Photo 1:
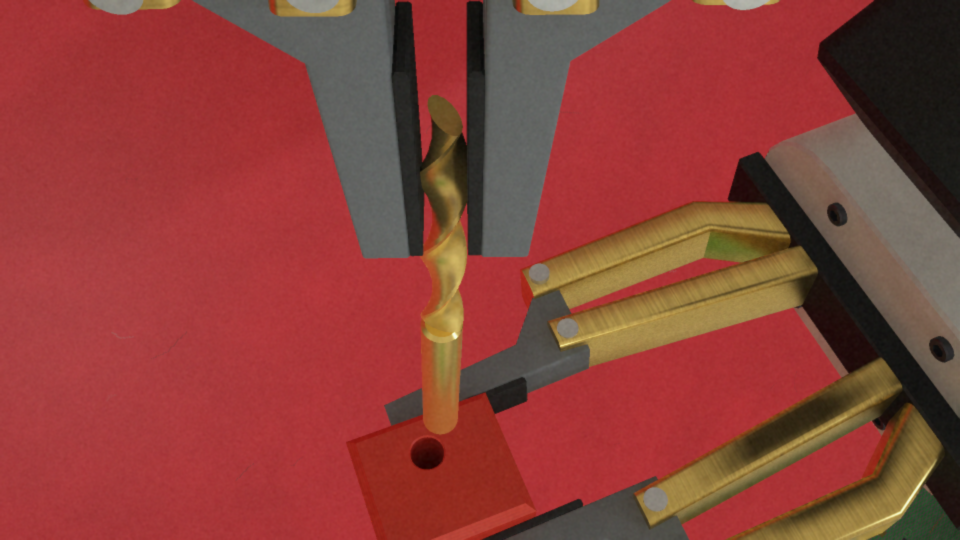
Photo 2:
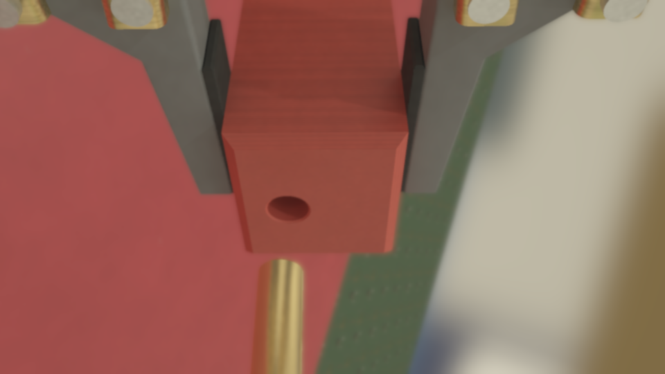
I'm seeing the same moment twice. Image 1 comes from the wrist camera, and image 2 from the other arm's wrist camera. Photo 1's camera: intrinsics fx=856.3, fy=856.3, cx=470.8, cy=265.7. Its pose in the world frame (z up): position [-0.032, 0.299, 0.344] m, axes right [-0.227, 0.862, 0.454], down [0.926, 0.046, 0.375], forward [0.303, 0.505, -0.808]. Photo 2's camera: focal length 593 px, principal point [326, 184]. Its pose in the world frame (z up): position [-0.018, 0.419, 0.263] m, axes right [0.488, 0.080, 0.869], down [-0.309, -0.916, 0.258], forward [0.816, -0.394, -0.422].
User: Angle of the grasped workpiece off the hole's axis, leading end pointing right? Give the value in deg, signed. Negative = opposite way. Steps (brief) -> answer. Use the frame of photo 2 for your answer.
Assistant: Leading end at [281, 268]
10 mm back along its center line: [277, 333]
If it were straight, that would be at [277, 334]
The difference has a component of 0.6 px right
At about 7.74 px/mm, that's 0.6 / 7.74 = 0.1 mm
Its rear end leans asin(0.1 / 10) = 1° that way, so its leading end points left
So: -1

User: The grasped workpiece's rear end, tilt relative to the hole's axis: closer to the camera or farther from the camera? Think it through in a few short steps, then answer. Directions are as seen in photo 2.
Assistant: If it were straight, the grasped workpiece would be seen about 58° from end-on
It's seen about 56° from end-on
Its rear end leans 58 - 56 = 2° closer to the camera, so its leading end points farther from the camera
So: closer

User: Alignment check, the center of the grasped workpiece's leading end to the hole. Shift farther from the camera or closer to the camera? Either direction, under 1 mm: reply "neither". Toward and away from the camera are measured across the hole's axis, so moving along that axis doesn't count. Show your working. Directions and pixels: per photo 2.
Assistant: Photo 2: leading end at [281, 268], hole at [288, 210]
Photo 1: leading end at [440, 419], hole at [427, 452]
Let g be the gap along the axis, d the offset away from photo 2's camera, and s the offset to the right in photo 2
s ≈ -0.6 mm
In photo 2 it looks 8.3 mm out along the axis: 0.79 g + 0.61 d = 8.3
In photo 1 it looks 3.1 mm across the axis (right is positive): -0.99 d + 0.14 s = 3.1
Solving: g = 13.0 mm, d = -3.2 mm
So: farther
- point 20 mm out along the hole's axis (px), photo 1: [422, 410]
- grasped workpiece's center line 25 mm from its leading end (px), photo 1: [441, 356]
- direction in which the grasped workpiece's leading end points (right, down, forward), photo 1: [-0.04, 0.55, 0.83]
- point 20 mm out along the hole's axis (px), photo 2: [282, 325]
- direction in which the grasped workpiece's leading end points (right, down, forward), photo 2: [-0.01, -0.74, 0.67]
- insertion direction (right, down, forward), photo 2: [0.00, -0.76, 0.64]
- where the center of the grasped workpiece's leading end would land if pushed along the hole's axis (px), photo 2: [285, 197]
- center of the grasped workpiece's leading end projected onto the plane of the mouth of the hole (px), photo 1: [442, 445]

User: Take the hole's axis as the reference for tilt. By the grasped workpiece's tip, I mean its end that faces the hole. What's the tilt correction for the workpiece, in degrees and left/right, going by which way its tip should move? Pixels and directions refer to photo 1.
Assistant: 2° right

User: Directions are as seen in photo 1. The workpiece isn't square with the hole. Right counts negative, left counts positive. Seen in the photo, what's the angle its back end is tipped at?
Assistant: -2°
